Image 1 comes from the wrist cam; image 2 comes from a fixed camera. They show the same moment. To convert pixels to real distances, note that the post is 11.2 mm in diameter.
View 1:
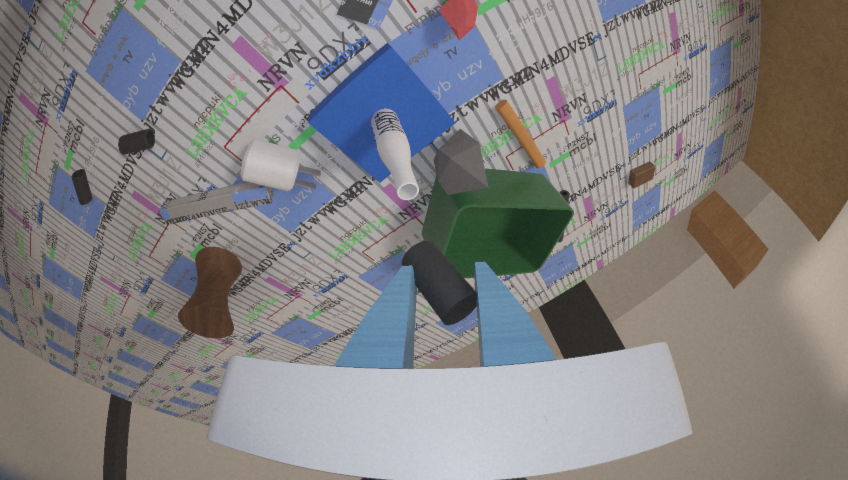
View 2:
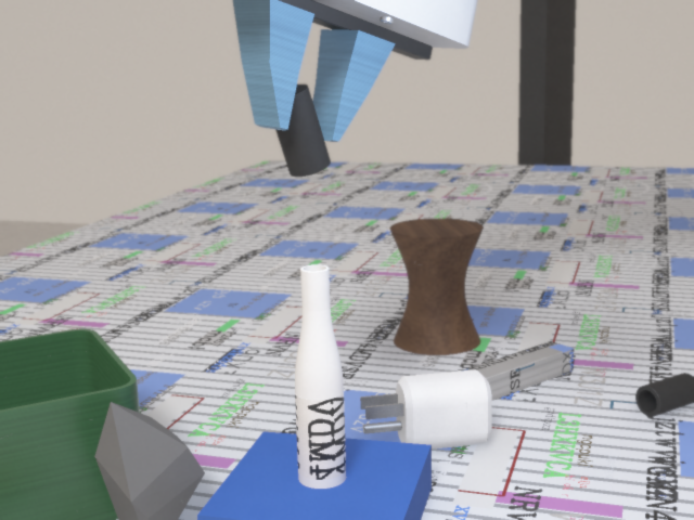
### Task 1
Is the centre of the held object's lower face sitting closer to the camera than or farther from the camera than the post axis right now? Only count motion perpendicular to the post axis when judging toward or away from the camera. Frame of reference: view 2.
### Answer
Farther
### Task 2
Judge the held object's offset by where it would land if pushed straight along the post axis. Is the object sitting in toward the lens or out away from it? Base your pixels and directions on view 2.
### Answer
out
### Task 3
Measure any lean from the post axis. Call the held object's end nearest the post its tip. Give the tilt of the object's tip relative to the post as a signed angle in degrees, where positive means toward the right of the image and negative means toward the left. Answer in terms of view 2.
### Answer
+14.4°
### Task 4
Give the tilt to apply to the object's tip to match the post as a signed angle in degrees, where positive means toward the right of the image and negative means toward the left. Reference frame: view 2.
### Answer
-14.4°
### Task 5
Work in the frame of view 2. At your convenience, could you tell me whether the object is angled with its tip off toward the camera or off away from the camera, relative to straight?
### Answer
Away
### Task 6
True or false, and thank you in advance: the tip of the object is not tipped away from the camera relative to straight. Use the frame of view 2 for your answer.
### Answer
False
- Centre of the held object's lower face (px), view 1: x=418, y=255
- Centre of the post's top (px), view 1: x=408, y=191
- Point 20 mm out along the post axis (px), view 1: x=416, y=217
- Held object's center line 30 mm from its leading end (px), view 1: x=459, y=307
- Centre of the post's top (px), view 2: x=314, y=268
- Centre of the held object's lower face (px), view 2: x=310, y=168
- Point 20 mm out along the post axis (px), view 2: x=312, y=218
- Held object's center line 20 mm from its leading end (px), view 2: x=295, y=120
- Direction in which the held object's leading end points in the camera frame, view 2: [0.27, 0.87, 0.41]
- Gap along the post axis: 38.7 mm
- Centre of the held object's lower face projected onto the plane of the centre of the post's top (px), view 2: x=314, y=264
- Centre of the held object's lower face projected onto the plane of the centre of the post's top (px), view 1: x=401, y=200
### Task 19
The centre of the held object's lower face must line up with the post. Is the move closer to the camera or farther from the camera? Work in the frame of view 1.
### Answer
Closer
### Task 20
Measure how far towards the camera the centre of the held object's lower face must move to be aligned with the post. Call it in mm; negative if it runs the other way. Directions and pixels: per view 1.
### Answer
+4.2
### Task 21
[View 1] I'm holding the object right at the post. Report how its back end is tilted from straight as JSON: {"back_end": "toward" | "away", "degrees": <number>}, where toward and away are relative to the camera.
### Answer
{"back_end": "away", "degrees": 4.1}
